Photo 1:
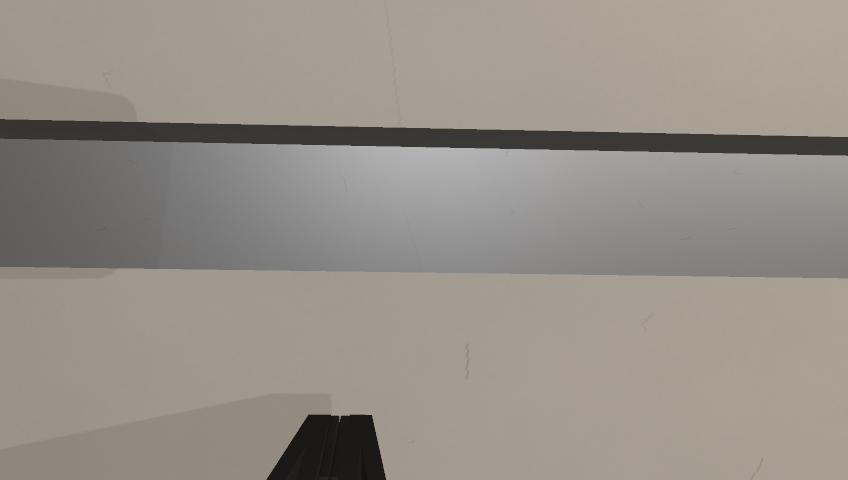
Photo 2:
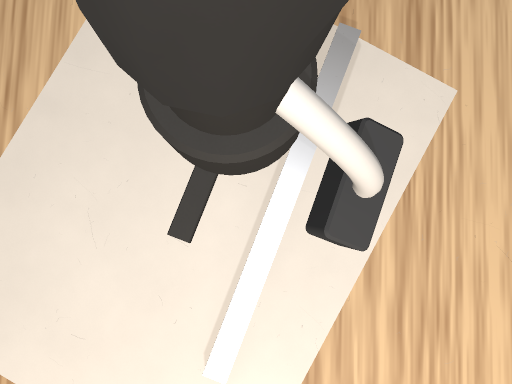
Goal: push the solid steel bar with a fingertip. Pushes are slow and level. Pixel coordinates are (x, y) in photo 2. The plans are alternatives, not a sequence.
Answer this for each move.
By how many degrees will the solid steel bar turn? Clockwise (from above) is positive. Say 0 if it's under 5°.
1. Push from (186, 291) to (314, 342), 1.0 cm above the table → -25
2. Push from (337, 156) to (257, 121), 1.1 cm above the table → -21
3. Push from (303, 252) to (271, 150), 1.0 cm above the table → 0
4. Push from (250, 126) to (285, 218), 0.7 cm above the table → 0
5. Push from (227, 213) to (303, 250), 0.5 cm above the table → -17
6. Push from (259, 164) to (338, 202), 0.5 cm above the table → 22
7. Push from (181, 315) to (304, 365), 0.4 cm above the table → -24
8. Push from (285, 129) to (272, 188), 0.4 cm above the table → 0
